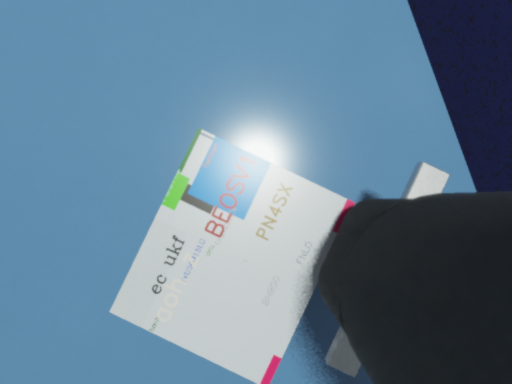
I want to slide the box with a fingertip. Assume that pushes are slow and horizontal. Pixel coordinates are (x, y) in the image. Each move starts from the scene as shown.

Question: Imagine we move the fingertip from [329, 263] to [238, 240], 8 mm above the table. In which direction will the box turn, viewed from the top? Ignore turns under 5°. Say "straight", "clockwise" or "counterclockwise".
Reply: straight

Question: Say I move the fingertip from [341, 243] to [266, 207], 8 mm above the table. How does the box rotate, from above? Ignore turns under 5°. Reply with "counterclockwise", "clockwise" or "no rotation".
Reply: counterclockwise

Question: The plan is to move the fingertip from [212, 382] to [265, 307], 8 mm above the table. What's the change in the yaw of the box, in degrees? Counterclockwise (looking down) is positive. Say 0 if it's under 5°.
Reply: 20

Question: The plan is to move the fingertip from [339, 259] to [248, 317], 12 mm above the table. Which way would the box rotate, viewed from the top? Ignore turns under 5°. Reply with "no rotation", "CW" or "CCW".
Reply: CW

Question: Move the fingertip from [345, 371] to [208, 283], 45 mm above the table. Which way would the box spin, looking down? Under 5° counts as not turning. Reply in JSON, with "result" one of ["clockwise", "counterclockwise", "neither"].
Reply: {"result": "clockwise"}

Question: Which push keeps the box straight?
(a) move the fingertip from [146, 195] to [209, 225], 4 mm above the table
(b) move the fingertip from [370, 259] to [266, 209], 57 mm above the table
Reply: (a)

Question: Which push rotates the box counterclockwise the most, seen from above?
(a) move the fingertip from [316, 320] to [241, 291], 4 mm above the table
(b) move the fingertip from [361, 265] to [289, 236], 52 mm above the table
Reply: (b)
